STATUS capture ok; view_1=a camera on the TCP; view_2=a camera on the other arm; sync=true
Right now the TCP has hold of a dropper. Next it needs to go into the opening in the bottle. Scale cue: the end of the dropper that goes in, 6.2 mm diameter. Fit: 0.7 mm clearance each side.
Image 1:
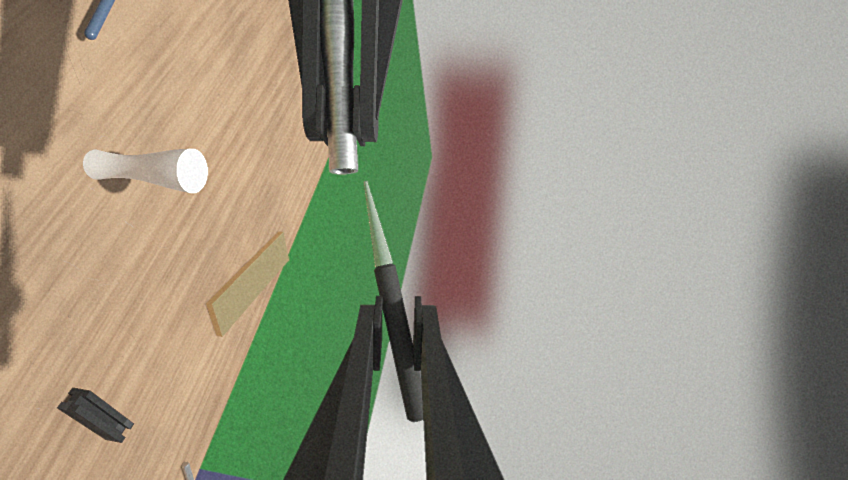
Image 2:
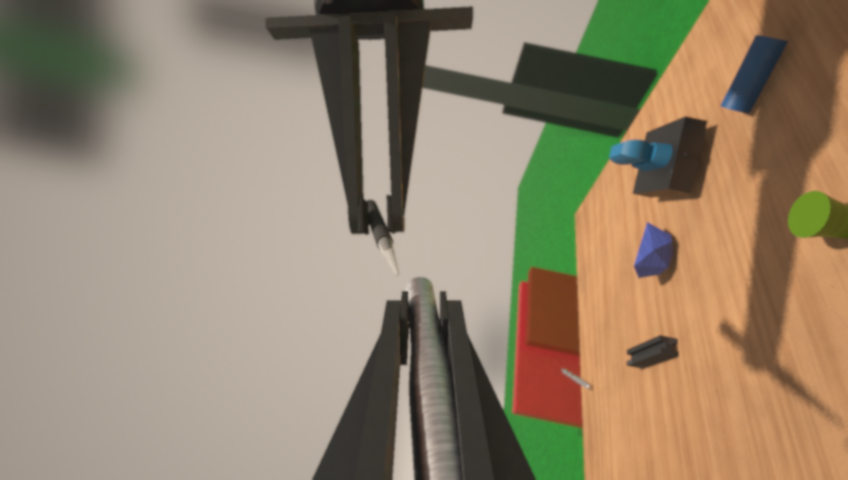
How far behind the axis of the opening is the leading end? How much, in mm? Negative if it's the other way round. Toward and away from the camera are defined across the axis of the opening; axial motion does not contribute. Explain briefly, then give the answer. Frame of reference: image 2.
Image 2: leading end at (397, 274), opening at (419, 288)
Image 1: leading end at (365, 181), opening at (343, 171)
Let g be the gap along the axis, d the offset away from image 2's camera, and s the offset to the right in image 2
s ≈ -7.6 mm
In image 2 it looks 6.4 mm out along the axis: 0.5 g - 0.86 d - 0.04 s = 6.4
In image 1 it looks 3.9 mm out along the axis: 0.97 g + 0.23 d + 0.02 s = 3.9
Solving: g = 5.1 mm, d = -4.1 mm
=> -4.1

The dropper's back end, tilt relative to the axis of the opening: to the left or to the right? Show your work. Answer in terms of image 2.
Leading end at (397, 274)
50 mm back along its center line: (378, 227)
If it were straight, that would be at (395, 225)
The difference has a component of 17.0 px to the left
At about 2.09 px/mm, that's 17.0 / 2.09 = 8.1 mm
Its back end leans asin(8.1 / 50) = 9° that way, so its leading end points to the right
=> left

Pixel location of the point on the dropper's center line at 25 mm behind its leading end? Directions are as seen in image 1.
(381, 251)

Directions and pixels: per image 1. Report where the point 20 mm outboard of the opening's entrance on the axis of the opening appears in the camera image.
(346, 226)

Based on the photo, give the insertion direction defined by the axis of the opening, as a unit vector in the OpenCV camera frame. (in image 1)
[-0.06, -1.00, 0.07]

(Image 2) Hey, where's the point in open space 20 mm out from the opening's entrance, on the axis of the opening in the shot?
(416, 264)

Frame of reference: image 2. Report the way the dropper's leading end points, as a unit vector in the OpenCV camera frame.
[0.24, 0.38, -0.89]

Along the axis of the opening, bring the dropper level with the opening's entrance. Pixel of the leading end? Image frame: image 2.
(398, 280)

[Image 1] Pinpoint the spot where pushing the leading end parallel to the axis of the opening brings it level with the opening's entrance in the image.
(364, 167)
